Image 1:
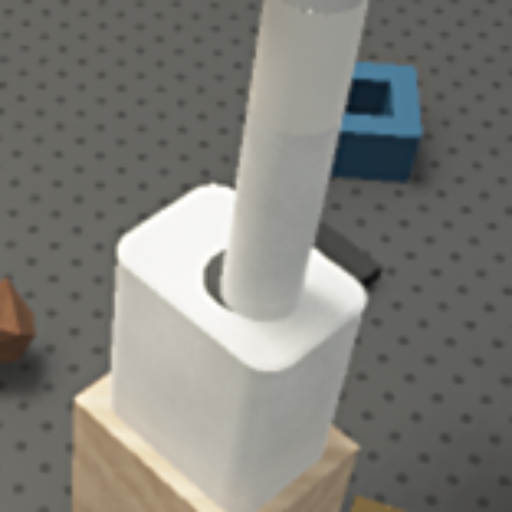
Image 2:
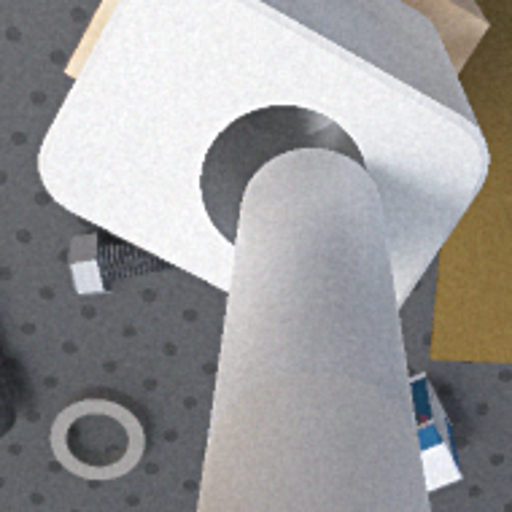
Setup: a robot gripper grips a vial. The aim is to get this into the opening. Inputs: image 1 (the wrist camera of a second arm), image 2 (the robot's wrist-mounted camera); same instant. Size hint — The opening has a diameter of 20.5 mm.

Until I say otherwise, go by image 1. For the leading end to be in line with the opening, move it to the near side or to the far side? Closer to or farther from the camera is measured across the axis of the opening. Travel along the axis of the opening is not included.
Far side
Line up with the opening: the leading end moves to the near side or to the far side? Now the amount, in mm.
4 mm to the far side
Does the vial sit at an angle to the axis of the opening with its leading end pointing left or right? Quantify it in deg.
0 degrees
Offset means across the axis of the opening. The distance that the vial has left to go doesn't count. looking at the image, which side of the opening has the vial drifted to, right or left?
right
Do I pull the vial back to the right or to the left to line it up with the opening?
left
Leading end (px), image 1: [260, 294]
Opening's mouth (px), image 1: [248, 279]
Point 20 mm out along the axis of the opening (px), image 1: [260, 214]
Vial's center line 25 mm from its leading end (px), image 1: [276, 211]
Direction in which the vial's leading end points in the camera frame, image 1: [-0.01, 0.64, 0.77]
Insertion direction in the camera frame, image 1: [-0.01, 0.64, 0.77]
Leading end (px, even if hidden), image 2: [311, 211]
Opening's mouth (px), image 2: [284, 185]
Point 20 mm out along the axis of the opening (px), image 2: [280, 254]
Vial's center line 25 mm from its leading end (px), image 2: [312, 306]
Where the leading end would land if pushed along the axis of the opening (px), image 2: [311, 211]
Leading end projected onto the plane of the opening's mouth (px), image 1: [260, 294]
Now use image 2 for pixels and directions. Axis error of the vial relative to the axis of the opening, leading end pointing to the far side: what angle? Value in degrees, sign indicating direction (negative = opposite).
0
